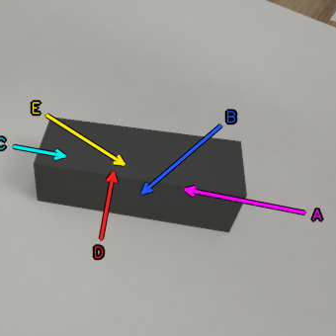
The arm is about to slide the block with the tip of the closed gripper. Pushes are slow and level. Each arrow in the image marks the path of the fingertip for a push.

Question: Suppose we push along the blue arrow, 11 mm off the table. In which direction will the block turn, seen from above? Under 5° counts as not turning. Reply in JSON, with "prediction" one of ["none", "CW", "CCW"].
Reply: {"prediction": "CW"}
